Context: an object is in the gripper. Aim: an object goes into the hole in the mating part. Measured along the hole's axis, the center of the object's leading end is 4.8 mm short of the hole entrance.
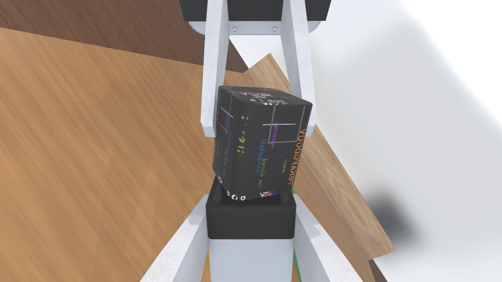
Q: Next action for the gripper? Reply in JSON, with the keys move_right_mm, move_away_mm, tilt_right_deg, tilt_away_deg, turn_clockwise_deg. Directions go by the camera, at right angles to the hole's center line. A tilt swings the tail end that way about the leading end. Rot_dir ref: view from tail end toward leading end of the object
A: {"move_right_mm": 0.0, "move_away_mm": -0.1, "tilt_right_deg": -8, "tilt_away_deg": 5, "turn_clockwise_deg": 26}

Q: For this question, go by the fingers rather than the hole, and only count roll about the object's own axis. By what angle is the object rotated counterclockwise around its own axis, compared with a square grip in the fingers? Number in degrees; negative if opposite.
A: 25

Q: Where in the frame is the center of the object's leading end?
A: (250, 177)

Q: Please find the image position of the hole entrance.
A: (250, 185)

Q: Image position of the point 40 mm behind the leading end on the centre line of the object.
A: (262, 103)

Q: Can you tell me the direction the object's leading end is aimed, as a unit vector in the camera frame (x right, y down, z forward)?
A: [-0.13, 0.92, 0.37]

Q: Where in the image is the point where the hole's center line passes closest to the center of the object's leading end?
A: (250, 177)

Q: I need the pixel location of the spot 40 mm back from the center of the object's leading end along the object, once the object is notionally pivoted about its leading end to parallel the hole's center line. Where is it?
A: (250, 101)
